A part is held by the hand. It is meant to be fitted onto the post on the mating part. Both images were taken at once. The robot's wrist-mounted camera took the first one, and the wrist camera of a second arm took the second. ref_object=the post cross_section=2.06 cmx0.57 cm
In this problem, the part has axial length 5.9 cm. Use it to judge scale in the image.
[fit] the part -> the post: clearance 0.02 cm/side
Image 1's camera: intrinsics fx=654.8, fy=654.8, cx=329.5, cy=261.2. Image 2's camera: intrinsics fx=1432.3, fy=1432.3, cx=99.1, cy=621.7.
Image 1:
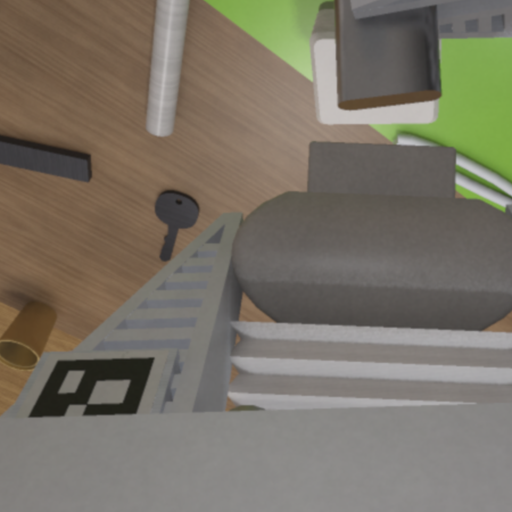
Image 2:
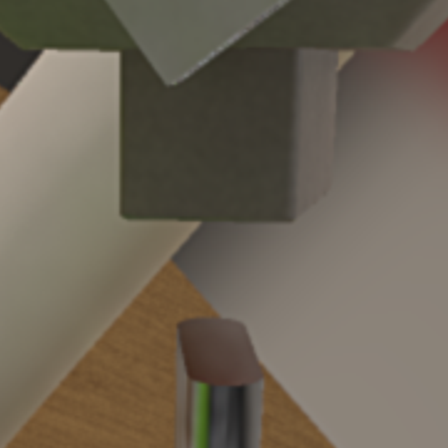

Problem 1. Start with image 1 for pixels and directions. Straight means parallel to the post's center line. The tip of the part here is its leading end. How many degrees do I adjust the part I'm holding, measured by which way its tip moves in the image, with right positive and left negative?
-4°

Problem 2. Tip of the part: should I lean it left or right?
Left.

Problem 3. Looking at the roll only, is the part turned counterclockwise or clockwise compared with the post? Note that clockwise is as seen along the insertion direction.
Clockwise

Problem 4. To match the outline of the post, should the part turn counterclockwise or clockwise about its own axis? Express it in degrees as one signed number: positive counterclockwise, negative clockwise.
14

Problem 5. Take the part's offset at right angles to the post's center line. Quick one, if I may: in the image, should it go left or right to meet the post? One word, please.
right

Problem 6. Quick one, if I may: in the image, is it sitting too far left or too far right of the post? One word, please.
left

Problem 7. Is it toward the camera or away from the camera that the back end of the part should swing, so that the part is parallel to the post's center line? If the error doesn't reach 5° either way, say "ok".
ok

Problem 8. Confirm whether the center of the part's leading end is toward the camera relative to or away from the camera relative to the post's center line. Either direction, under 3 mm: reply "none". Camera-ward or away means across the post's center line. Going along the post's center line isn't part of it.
none

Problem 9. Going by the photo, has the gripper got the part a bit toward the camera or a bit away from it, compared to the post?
A bit toward the camera, 0.8 mm.

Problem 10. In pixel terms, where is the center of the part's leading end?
(380, 153)

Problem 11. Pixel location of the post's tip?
(388, 100)

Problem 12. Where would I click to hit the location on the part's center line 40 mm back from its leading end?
(373, 363)

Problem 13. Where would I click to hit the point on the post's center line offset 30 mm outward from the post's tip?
(395, 252)

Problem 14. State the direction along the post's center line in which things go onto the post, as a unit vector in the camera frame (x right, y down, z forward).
[-0.03, -0.99, 0.14]

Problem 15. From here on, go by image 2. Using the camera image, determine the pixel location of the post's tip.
(217, 348)

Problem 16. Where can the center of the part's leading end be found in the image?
(235, 204)

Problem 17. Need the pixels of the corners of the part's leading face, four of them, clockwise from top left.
(116, 220), (188, 188), (332, 191), (295, 223)

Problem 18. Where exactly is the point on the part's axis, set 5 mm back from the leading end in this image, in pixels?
(237, 135)

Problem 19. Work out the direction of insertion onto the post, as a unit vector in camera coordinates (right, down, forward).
[0.00, 0.90, 0.43]

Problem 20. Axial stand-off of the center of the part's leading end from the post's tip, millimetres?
10.7 mm

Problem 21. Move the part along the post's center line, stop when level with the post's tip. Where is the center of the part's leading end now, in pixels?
(229, 342)

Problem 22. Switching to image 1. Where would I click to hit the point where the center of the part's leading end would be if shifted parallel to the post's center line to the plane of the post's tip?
(378, 99)
